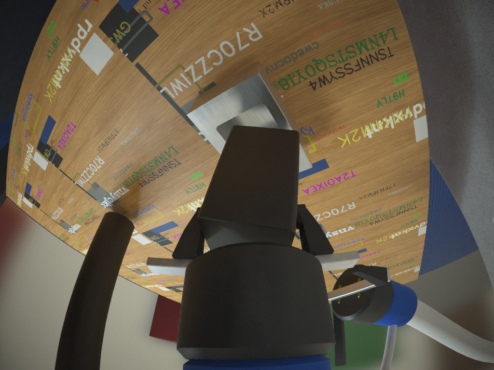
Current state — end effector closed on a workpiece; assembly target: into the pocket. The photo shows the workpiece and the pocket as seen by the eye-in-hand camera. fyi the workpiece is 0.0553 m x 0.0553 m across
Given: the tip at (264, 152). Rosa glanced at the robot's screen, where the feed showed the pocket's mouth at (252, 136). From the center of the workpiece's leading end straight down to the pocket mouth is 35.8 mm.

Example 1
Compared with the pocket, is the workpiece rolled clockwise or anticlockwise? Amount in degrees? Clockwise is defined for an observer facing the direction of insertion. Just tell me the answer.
30° clockwise
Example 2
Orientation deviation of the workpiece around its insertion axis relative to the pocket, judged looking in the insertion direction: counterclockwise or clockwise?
clockwise
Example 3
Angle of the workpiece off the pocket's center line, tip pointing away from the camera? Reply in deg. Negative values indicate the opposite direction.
-4
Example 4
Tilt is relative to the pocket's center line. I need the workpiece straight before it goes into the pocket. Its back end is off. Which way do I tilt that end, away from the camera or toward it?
Toward the camera.
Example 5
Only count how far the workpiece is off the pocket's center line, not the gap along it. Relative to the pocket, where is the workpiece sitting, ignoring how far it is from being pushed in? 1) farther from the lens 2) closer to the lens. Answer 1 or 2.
2
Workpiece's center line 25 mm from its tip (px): (260, 173)
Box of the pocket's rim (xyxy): [214, 102, 289, 164]
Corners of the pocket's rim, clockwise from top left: (214, 127), (263, 102), (289, 145), (244, 164)
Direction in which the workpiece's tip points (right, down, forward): [0.18, -0.74, 0.64]
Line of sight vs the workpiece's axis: 42°
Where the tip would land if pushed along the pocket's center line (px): (265, 130)
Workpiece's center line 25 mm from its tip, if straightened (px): (264, 172)
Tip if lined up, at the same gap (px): (250, 158)
